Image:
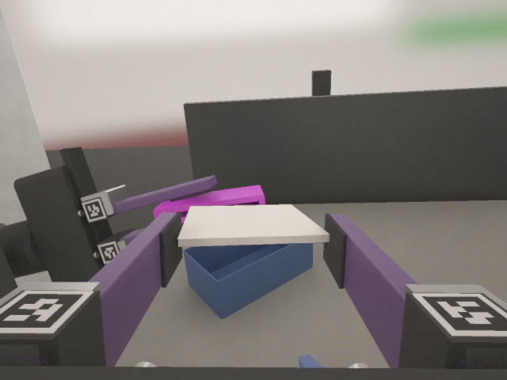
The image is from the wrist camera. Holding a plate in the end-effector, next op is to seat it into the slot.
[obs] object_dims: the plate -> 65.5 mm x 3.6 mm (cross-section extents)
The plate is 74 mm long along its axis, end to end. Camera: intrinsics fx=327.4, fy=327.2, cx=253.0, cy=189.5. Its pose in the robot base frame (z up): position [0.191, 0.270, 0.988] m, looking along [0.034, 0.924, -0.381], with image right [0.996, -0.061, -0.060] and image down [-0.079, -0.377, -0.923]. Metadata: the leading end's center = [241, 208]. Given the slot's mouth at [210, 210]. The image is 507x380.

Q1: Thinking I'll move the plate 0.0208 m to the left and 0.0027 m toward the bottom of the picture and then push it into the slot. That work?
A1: Not yet. Tilt the plate's tail end 4° to the left and 2° toward the bottom of the picture, pivoting on its leading end. Turn it 8° anticlockwise, as seen from its tail end. Then make that move, and push it straight in.
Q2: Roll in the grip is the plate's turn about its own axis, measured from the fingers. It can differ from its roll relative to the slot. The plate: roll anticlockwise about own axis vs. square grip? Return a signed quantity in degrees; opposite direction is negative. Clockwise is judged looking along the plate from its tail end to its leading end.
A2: 0
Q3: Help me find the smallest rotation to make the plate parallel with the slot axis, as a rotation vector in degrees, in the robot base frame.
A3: [2, -1, -4]
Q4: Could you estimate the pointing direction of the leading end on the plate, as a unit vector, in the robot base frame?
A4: [-0.07, 0.97, -0.24]
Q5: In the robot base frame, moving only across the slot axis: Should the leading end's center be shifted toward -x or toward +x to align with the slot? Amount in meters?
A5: -x, 0.0210 m
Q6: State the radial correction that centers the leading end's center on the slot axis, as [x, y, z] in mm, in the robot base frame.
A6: [-21.0, -0.2, -1.1]
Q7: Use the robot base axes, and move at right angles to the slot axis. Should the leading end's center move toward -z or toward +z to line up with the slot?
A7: -z
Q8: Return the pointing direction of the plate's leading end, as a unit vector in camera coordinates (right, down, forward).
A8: [-0.12, -0.13, 0.98]
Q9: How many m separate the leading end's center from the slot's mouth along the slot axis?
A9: Hard to tell when looking along the axis: probably 0.0000 to 0.0140 m. A side view would settle it.
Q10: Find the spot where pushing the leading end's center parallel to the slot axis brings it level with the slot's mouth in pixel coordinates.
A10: [241, 206]
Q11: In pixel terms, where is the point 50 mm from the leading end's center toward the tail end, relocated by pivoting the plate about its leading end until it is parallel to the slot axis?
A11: [242, 230]
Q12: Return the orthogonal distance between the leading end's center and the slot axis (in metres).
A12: 0.0210 m
